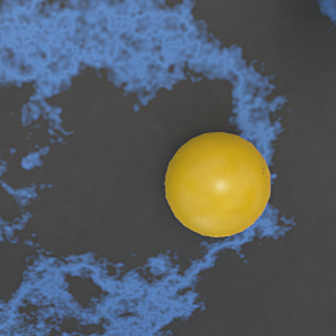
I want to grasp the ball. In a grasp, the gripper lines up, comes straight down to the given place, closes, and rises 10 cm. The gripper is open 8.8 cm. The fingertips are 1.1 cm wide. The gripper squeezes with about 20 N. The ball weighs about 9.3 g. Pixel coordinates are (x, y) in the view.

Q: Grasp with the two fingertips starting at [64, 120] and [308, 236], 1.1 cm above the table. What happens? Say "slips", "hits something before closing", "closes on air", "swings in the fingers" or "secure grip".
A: secure grip
